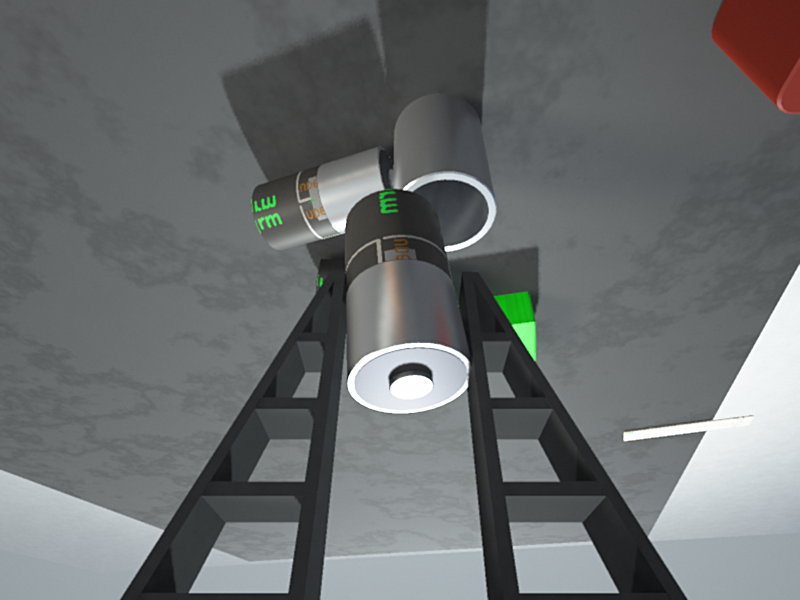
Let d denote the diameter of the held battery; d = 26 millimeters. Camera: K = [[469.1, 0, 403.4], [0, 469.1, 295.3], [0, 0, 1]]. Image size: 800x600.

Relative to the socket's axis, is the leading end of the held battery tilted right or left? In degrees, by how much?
6° left
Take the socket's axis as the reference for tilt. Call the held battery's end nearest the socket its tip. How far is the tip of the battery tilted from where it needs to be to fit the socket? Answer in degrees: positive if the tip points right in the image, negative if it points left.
-6°
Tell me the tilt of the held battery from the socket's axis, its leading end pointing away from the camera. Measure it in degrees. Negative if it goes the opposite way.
3
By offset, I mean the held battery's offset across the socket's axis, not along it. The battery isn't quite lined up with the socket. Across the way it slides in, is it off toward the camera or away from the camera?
toward
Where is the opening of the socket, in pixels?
(444, 215)
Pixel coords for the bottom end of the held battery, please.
(391, 227)
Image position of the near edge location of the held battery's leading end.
(388, 188)
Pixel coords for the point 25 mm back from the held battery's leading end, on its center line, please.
(400, 293)
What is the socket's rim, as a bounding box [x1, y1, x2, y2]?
[400, 179, 488, 247]
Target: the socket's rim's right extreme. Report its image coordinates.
(488, 213)
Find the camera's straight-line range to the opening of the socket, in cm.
14.4 cm
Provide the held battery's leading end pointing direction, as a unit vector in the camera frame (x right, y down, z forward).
[-0.09, -0.73, 0.67]
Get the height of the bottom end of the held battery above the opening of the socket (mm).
11.3
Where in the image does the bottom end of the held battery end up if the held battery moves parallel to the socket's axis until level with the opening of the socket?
(392, 201)
